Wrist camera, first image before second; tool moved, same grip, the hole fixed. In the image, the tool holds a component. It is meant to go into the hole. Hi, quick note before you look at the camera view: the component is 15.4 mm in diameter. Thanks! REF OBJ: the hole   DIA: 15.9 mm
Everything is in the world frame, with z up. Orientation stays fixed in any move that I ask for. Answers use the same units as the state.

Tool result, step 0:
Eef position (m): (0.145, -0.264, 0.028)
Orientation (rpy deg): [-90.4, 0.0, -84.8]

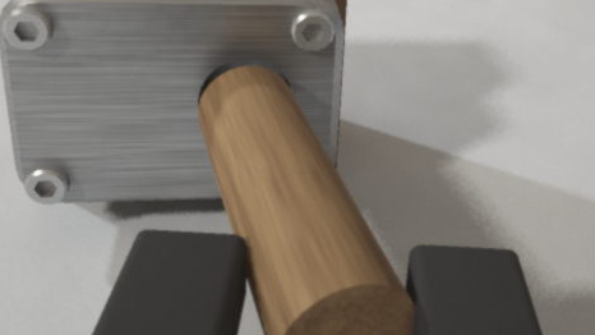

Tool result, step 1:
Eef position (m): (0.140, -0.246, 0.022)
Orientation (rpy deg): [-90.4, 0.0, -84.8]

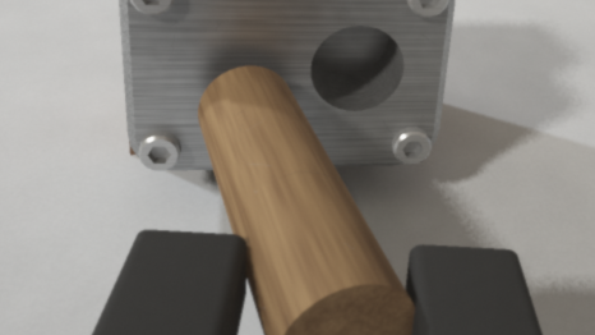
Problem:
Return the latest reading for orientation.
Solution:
[-90.4, 0.0, -84.8]
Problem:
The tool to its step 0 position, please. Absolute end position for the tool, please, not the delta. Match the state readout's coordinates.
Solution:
(0.145, -0.264, 0.028)
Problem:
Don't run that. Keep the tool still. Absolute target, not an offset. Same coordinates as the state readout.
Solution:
(0.140, -0.246, 0.022)
